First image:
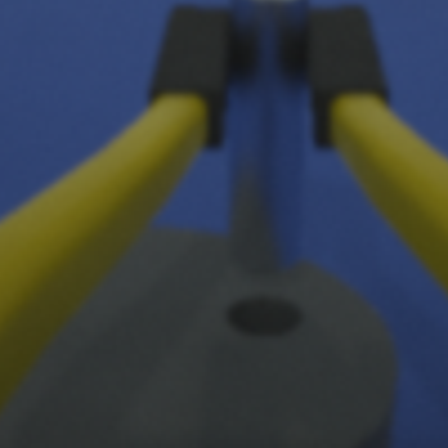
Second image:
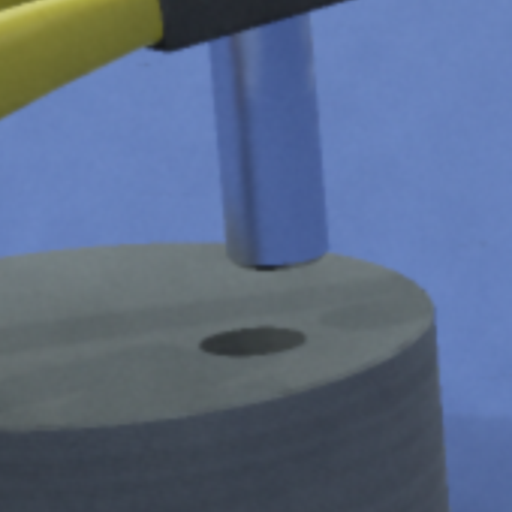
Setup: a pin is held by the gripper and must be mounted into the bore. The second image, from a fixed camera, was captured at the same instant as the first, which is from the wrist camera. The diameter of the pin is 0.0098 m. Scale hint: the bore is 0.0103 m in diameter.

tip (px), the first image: (263, 258)
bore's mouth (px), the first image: (264, 316)
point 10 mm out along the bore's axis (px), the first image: (265, 256)
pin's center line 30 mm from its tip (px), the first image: (268, 59)
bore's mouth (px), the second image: (252, 341)
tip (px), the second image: (278, 259)
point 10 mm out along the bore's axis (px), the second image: (244, 242)
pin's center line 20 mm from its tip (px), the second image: (261, 58)
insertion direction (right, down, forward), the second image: [0.13, 0.97, 0.22]
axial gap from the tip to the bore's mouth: 7.4 mm
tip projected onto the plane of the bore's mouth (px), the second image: (284, 333)
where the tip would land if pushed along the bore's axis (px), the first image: (262, 301)

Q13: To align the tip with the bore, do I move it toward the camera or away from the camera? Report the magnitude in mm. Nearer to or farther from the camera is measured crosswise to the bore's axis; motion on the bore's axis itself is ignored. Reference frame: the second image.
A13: toward, 2.2 mm

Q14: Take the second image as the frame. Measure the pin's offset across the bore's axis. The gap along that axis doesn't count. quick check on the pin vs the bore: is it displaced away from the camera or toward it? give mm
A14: away from the camera, 2.2 mm

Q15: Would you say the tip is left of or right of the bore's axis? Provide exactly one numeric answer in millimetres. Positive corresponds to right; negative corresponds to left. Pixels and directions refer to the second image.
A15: +3.1

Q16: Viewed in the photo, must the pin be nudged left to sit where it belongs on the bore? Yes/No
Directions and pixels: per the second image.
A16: Yes
